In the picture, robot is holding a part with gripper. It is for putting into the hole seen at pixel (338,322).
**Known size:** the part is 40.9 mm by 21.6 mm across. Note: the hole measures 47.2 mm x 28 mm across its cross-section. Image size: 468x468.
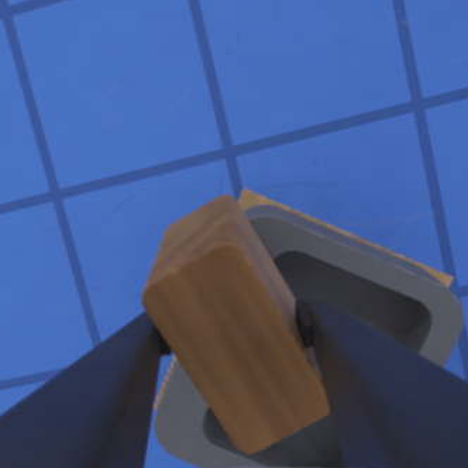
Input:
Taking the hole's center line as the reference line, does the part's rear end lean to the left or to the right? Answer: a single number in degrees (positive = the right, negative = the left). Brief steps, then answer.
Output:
Leading end at (234,275)
50 mm back along its center line: (238,346)
If it were straight, that would be at (224,326)
The difference has a component of 13.8 px to the right
At about 5.1 px/mm, that's 13.8 / 5.1 = 2.7 mm
Its rear end leans asin(2.7 / 50) = 3° that way, so its leading end points to the left
=> 3
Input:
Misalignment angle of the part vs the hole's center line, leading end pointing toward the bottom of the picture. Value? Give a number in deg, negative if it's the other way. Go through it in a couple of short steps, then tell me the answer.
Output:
Leading end at (234,275)
50 mm back along its center line: (238,346)
If it were straight, that would be at (224,326)
The difference has a component of 20.9 px toward the bottom of the picture
At about 4.91 px/mm, that's 20.9 / 4.91 = 4.3 mm
Its rear end leans asin(4.3 / 50) = 5° that way, so its leading end points toward the top of the picture
=> -5
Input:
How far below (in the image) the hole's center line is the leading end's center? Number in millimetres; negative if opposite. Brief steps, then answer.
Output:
Leading end at (234,275), hole at (338,322)
Gap along the axis ≈ 2.1 mm
Pushed straight in, it lands at (234,273)
Its miss has a component of 48.0 px toward the top of the picture
Scale that way ≈ 3.58 px/mm
Offset = 48.0 / 3.58 = 13.4 mm
=> -13.4
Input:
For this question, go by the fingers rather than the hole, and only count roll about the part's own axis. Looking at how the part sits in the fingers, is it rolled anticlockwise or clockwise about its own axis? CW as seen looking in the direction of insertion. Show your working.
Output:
Across its leading end, its midline runs from (199,294) to (269,255)
Square in the fingers, that would run from (193,277) to (274,272)
So it's rolled about 27° anticlockwise
=> Anticlockwise
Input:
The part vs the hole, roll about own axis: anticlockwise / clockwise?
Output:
Clockwise
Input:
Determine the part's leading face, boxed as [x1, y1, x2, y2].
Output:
[159, 189, 306, 355]
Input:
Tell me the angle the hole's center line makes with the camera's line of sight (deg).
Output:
17 degrees
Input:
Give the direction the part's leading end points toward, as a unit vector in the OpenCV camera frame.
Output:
[-0.01, -0.29, 0.96]
